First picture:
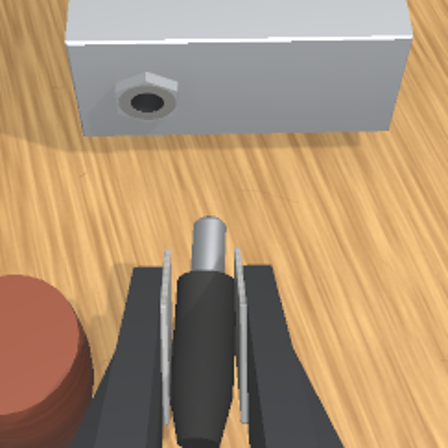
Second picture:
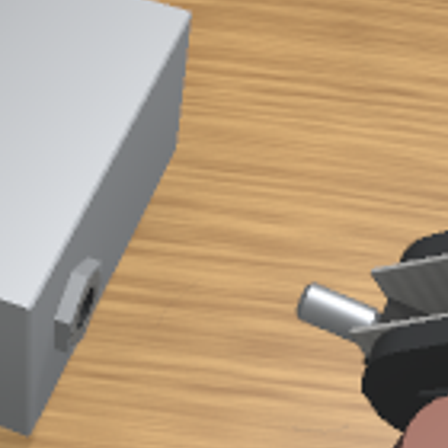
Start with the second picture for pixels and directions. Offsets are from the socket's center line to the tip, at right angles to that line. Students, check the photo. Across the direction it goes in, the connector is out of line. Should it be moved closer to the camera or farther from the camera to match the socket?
Closer
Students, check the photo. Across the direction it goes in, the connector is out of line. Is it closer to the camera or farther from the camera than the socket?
Farther
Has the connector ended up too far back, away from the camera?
Yes
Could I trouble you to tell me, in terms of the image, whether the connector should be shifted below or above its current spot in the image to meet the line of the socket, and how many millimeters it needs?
Below, 10.7 mm
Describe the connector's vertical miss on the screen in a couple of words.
Too far up
